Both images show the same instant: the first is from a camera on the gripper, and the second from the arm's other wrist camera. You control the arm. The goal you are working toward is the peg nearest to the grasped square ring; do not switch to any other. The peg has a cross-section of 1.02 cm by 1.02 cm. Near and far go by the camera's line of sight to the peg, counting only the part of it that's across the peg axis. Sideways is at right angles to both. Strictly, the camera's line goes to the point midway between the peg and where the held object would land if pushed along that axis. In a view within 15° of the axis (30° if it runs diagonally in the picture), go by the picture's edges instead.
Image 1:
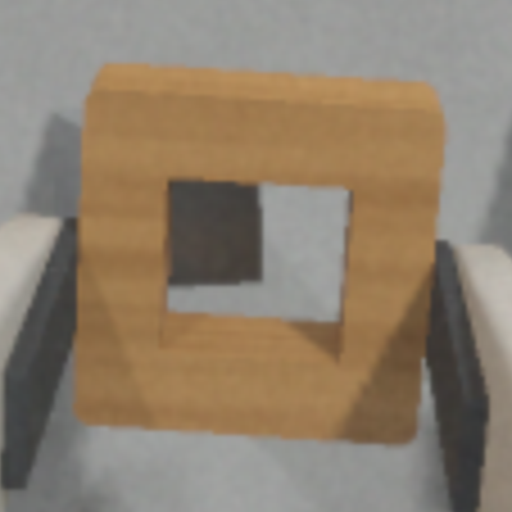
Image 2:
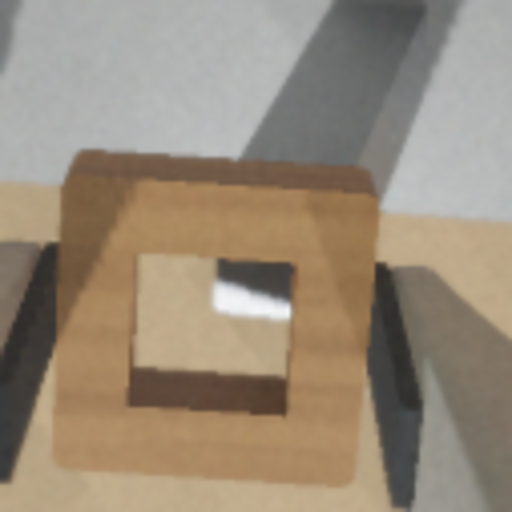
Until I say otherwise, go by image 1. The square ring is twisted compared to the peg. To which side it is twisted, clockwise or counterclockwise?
Clockwise

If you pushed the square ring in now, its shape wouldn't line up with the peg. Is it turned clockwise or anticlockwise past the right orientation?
It's turned clockwise past it.

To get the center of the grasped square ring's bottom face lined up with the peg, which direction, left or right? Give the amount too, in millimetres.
Left, 3.1 mm

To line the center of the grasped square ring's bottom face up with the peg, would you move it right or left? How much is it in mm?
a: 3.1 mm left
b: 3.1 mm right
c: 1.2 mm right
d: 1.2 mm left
a

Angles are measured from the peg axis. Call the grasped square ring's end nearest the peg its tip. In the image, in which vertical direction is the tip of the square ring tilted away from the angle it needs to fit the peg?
Up

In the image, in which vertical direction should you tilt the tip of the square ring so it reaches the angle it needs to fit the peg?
Down
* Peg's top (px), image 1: x=193, y=217
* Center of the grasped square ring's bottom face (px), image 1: x=257, y=234
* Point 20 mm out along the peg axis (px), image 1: x=248, y=252
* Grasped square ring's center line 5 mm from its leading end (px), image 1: x=256, y=256
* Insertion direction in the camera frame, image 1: [-0.19, -0.15, 0.97]
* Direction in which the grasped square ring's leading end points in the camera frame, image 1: [0.03, -0.32, 0.95]
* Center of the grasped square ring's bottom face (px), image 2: x=214, y=299
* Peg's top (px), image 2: x=275, y=261
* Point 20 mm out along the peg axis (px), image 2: x=215, y=383
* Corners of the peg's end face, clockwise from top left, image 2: x=213, y=200, x=336, y=210, x=335, y=321, x=216, y=310
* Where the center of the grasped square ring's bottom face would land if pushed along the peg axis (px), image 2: x=238, y=254
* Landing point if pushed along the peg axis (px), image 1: x=234, y=221

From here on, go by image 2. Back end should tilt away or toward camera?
away
